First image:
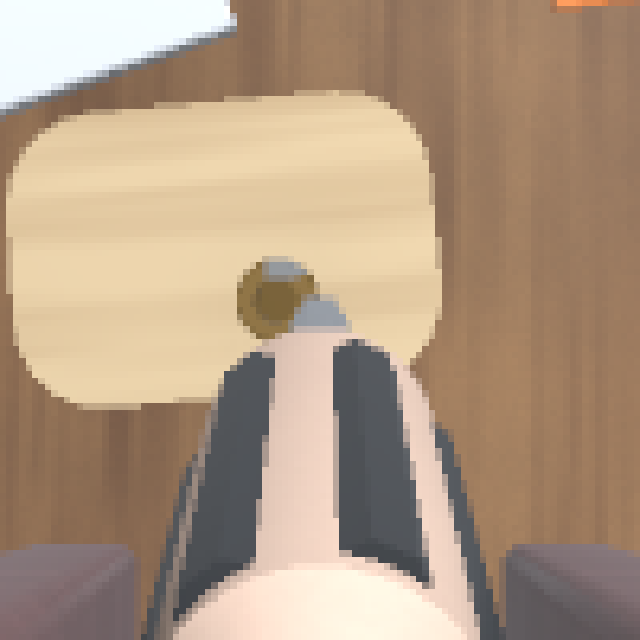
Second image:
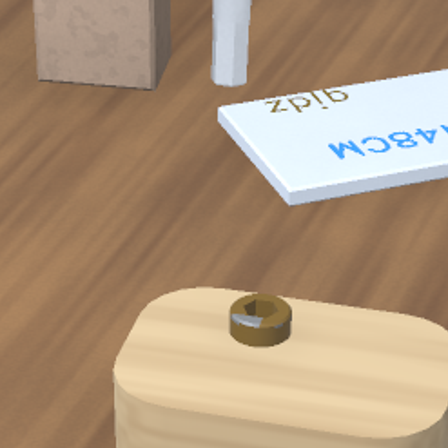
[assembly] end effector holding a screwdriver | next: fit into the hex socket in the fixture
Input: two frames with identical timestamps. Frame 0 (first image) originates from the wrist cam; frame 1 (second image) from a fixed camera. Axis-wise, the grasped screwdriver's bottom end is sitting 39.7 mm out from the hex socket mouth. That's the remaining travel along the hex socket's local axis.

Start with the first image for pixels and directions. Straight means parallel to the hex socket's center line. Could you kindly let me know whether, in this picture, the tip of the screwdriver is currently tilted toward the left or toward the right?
The tip is tilted toward the left.

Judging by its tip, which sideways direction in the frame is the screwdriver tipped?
Left

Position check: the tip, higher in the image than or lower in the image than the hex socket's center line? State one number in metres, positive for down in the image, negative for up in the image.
0.0013

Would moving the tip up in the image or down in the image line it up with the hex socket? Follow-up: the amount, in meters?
Up, 0.0013 m

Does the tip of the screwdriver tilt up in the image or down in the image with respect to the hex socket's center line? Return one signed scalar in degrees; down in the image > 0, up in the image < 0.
-10

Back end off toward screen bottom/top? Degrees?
Toward screen bottom, 10°
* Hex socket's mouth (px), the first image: (276, 300)
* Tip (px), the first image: (319, 319)
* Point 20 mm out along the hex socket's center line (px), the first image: (267, 303)
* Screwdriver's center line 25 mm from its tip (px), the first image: (319, 375)
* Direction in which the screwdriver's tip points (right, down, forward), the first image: [0.00, 0.00, 1.00]
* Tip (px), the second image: (228, 82)
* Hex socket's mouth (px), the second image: (260, 308)
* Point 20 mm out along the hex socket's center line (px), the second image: (263, 204)
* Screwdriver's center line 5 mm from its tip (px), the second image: (229, 50)
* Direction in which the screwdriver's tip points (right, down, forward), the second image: [-0.04, 0.84, 0.54]
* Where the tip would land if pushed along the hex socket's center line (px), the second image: (225, 297)
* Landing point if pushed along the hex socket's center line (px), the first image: (329, 310)
